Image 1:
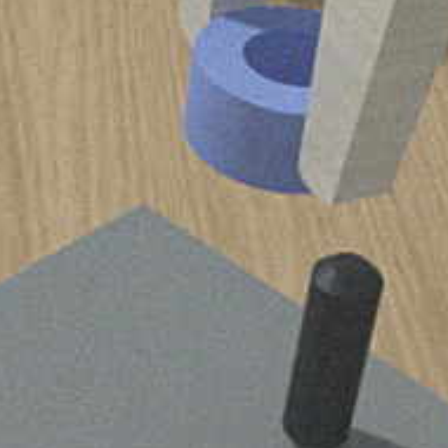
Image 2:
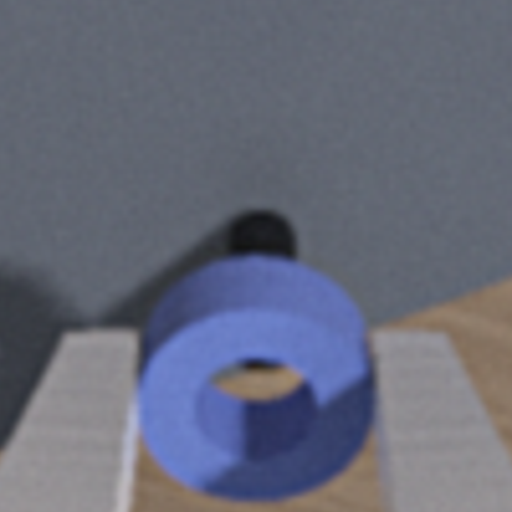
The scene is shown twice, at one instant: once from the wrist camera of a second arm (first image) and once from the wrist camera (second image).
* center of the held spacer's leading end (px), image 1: [281, 136]
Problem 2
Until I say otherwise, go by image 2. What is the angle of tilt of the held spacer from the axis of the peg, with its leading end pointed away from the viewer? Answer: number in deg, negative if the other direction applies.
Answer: 0
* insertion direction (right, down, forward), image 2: [0.00, -0.24, 0.97]
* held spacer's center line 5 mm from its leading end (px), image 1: [288, 97]
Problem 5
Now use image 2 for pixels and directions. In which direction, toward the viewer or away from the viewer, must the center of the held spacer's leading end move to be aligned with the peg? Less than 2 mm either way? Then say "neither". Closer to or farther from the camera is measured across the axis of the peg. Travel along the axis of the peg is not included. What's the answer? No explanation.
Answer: away
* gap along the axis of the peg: 21.4 mm
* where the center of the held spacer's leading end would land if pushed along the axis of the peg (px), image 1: [254, 290]
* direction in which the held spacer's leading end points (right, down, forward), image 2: [0.00, -0.24, 0.97]
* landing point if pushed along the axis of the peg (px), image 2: [255, 246]
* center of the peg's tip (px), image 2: [262, 349]
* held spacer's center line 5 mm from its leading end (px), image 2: [255, 380]
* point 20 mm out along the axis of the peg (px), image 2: [263, 454]
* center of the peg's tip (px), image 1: [350, 265]
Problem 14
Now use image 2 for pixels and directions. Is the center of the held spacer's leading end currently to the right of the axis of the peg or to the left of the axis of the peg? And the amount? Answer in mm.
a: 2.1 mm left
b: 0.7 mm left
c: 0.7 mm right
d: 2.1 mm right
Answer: b
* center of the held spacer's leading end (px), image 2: [255, 352]
